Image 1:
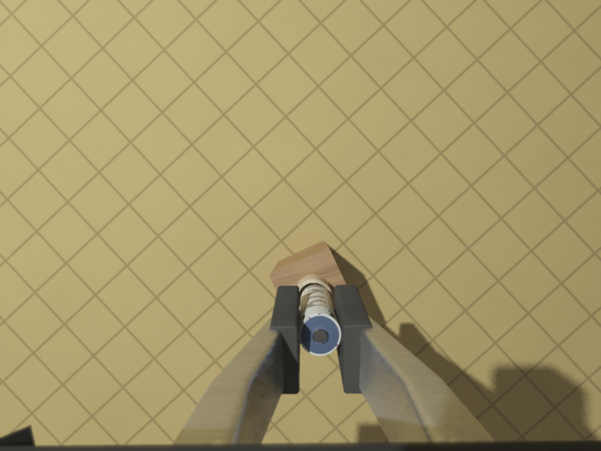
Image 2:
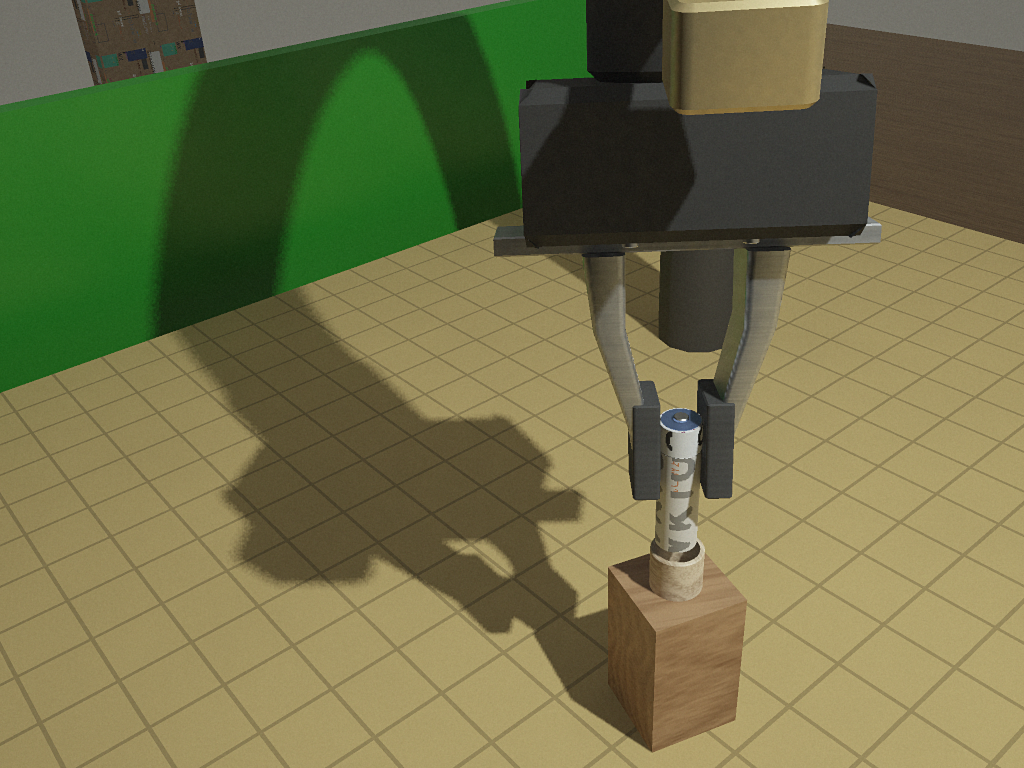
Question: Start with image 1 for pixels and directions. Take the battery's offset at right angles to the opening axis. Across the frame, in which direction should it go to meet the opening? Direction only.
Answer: left
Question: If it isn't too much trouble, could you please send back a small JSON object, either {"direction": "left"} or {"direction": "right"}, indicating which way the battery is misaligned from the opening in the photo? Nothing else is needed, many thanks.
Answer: {"direction": "right"}
